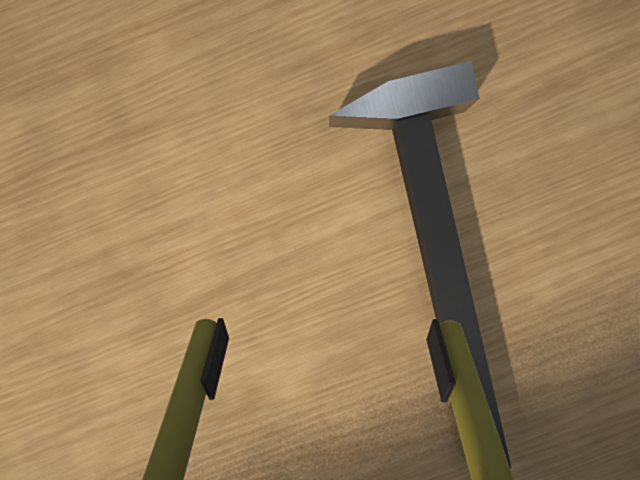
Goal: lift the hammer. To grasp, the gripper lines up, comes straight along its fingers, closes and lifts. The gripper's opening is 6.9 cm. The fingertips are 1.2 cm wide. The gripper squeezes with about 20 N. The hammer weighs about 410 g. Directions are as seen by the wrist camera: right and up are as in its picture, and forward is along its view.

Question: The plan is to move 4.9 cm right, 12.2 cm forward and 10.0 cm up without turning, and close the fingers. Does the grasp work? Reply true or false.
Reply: true

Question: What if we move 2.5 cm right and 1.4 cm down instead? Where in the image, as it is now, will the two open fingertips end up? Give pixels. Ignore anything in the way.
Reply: (300, 368) and (503, 370)

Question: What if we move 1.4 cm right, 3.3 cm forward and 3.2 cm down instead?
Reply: (277, 381) and (436, 382)

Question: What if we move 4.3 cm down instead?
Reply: (226, 453) and (428, 456)

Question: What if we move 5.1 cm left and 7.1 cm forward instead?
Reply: (167, 295) and (294, 295)
